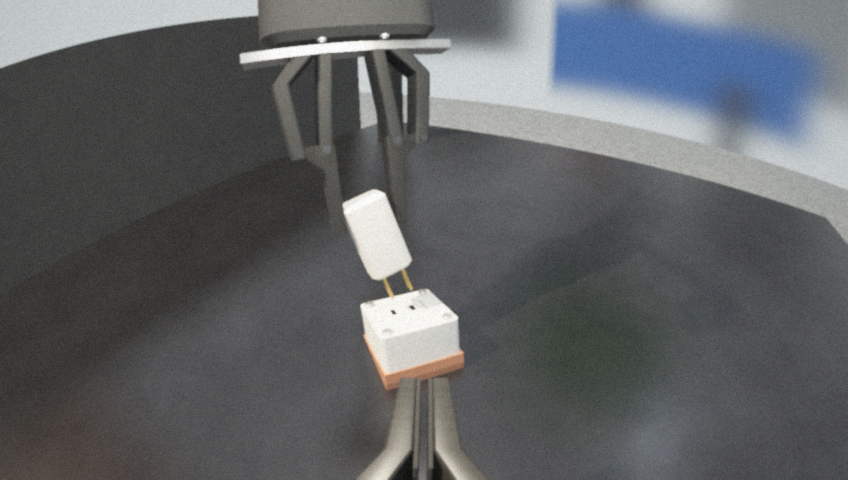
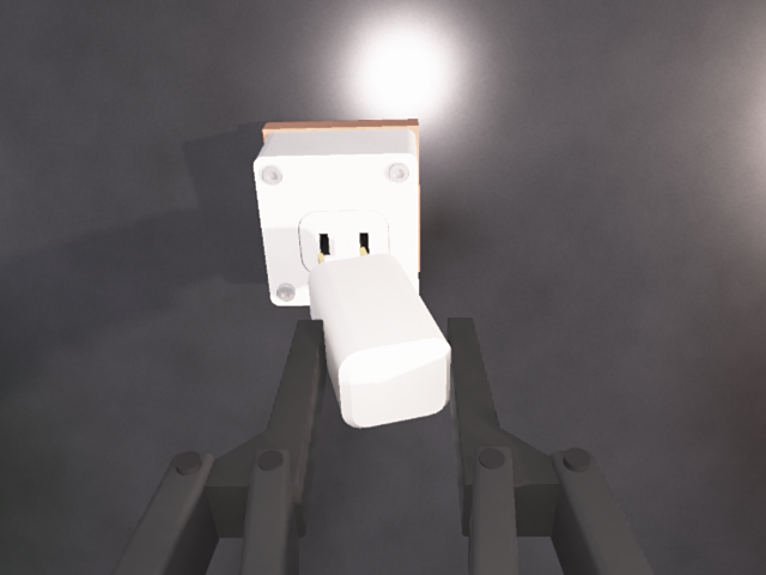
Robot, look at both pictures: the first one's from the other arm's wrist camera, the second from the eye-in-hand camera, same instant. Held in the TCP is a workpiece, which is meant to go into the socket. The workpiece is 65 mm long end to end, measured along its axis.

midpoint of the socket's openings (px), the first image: (403, 309)
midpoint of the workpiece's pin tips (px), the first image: (401, 293)
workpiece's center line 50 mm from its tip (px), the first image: (370, 222)
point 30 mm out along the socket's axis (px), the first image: (397, 266)
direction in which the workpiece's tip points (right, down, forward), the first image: [0.34, 0.87, 0.36]
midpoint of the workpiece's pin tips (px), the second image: (341, 259)
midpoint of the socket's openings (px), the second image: (344, 243)
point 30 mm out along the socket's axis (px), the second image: (336, 291)
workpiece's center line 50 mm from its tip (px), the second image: (382, 352)
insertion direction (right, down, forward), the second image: [0.02, -0.50, 0.87]
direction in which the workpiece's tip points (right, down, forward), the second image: [-0.25, -0.48, 0.84]
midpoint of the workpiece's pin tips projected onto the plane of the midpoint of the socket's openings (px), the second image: (344, 241)
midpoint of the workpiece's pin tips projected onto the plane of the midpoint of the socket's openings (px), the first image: (403, 310)
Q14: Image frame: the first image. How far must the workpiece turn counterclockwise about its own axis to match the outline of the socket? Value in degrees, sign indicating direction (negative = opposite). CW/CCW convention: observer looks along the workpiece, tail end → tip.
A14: 0
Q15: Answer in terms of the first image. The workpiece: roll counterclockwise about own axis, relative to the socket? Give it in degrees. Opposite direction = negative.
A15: 0
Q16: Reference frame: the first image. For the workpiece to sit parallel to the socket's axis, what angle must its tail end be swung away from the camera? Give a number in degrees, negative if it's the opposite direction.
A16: 4
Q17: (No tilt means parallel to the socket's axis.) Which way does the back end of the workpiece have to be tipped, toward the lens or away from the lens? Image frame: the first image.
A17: Away from the lens
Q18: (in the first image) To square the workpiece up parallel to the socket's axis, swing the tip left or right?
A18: left
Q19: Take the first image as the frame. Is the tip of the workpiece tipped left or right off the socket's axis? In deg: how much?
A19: right, 15°
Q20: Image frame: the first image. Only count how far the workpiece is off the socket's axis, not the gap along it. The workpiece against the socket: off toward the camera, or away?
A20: toward the camera
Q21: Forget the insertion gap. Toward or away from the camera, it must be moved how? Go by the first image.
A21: Away from the camera
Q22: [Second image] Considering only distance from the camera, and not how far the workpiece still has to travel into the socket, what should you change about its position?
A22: Move it farther from the camera
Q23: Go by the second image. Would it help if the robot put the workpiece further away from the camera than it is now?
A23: Yes
